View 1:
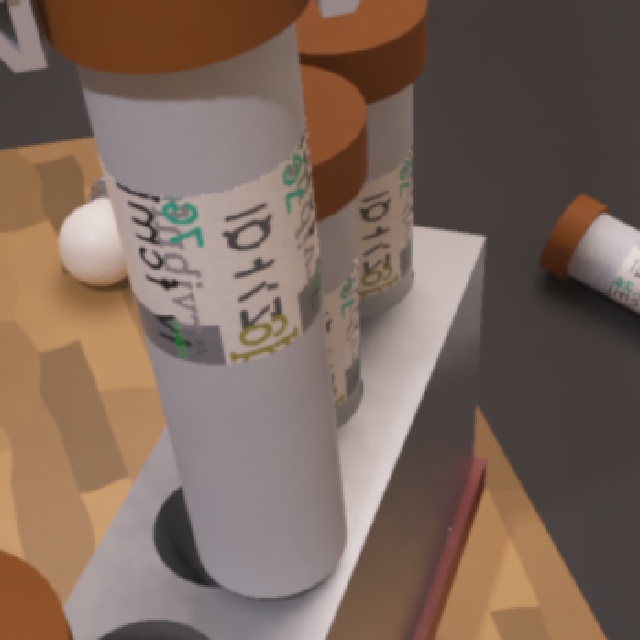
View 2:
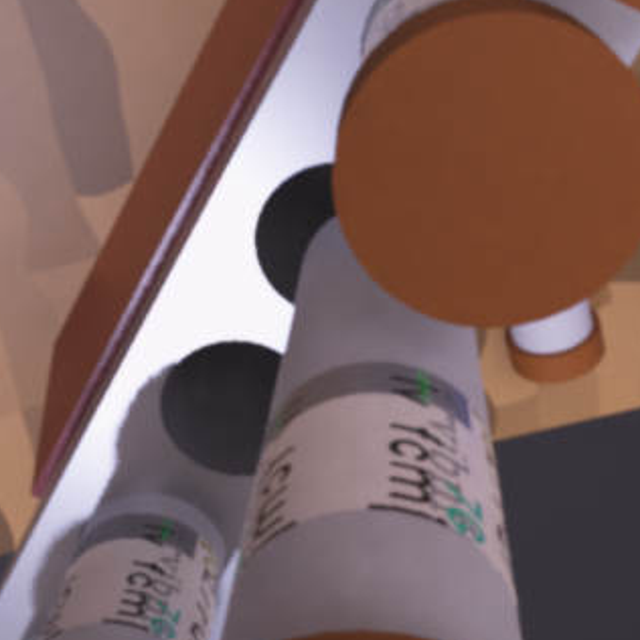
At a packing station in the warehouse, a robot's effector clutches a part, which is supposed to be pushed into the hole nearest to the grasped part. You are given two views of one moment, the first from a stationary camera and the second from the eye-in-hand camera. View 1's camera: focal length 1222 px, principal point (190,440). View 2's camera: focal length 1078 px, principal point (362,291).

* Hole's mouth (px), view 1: (227,526)
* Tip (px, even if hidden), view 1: (272,539)
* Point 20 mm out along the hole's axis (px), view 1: (214,452)
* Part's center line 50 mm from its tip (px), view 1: (235,329)
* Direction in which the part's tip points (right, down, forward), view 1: [0.16, 0.67, 0.72]
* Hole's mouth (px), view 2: (337,243)
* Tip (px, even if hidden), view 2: (383,277)
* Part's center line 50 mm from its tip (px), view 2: (378,439)
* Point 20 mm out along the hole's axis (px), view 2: (333,293)
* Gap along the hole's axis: 1.1 mm
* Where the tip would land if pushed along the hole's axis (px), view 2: (383,275)
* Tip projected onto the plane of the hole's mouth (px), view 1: (272,543)
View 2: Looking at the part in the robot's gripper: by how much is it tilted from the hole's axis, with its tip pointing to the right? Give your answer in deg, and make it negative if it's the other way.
1
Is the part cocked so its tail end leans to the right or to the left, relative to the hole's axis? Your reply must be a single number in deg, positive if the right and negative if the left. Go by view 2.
-1
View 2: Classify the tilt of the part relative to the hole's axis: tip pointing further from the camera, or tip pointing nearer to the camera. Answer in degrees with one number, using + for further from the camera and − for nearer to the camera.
0
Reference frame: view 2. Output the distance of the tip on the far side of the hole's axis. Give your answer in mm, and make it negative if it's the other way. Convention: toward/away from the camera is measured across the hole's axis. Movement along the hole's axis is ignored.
5.4
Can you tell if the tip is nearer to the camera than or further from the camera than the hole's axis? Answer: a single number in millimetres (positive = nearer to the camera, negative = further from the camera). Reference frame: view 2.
-5.4
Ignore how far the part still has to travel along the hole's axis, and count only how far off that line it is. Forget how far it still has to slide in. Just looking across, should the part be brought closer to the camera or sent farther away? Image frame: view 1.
farther away
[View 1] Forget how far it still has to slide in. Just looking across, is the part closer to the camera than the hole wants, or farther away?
closer
